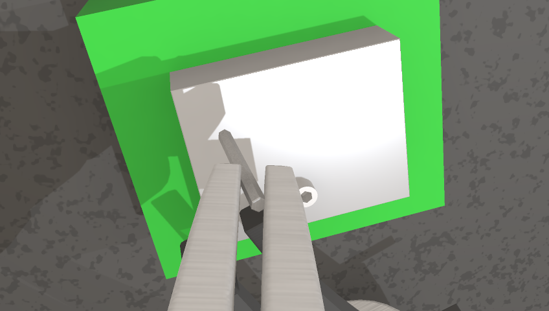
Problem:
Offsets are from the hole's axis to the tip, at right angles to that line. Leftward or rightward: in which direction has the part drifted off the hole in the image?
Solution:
Leftward

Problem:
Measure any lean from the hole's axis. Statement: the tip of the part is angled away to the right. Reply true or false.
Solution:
false

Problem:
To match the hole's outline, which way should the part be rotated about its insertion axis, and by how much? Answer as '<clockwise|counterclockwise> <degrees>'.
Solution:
counterclockwise 13.2

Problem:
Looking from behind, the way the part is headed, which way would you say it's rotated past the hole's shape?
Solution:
Clockwise.

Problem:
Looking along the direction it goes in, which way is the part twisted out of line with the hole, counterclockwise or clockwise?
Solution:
It's twisted 13.2° clockwise out of line.

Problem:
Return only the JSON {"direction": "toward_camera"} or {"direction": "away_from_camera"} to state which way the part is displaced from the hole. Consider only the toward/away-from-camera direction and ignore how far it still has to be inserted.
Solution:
{"direction": "toward_camera"}

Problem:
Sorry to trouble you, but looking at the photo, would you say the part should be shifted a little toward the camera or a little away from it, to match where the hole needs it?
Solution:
away

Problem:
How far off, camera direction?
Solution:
34 mm too close to the camera.
